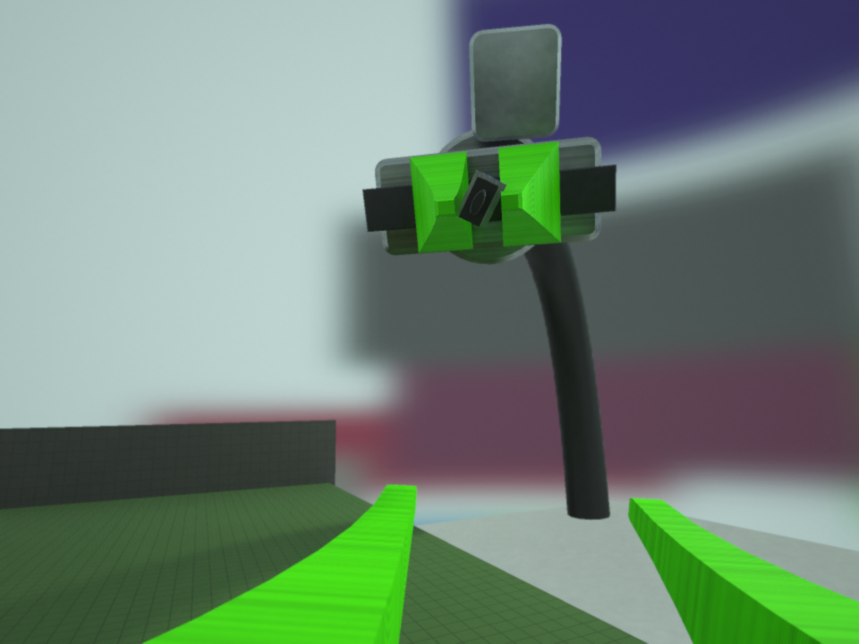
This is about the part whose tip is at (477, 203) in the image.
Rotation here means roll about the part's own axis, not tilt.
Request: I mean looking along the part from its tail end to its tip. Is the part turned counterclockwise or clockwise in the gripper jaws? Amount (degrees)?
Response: counterclockwise, 30°
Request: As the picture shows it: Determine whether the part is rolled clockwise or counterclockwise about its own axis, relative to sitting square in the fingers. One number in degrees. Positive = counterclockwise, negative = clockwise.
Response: -30
